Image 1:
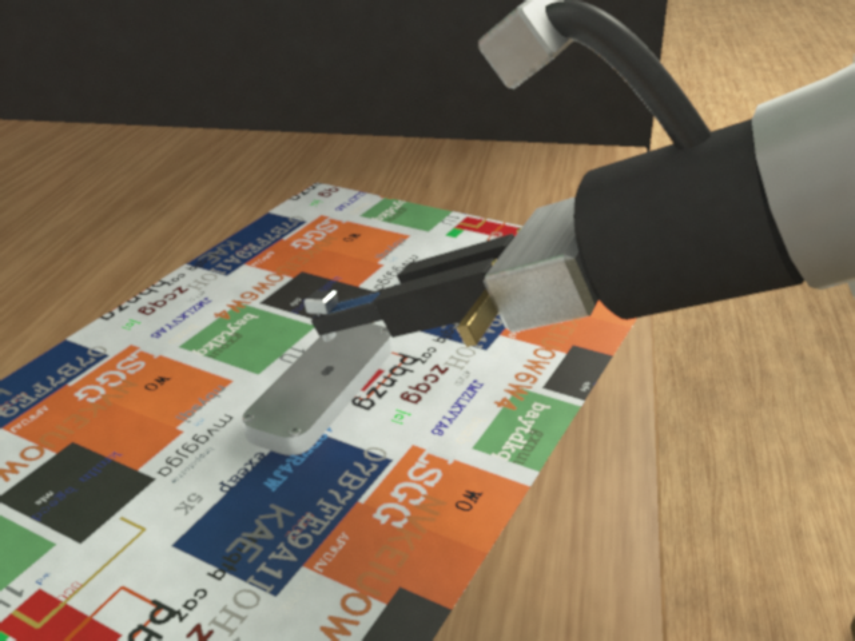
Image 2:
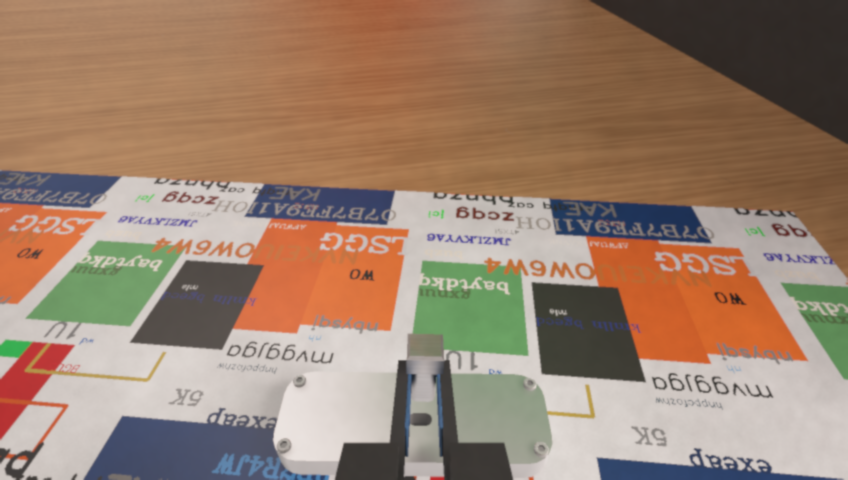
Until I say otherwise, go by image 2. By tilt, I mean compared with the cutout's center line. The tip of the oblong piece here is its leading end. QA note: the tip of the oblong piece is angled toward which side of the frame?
Left
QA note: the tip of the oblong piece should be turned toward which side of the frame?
Right
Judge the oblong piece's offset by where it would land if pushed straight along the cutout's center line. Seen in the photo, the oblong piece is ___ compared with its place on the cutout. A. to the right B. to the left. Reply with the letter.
A
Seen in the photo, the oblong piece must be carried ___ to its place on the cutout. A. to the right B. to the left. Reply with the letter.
B
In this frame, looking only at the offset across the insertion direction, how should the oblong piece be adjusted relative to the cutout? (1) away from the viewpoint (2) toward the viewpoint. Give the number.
1
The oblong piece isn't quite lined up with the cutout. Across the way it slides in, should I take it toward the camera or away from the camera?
away
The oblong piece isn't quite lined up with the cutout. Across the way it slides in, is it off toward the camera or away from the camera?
toward
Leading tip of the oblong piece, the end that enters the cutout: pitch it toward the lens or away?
Away
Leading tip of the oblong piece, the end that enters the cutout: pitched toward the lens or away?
Toward the lens
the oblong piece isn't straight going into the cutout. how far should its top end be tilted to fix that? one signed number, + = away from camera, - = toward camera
-8°
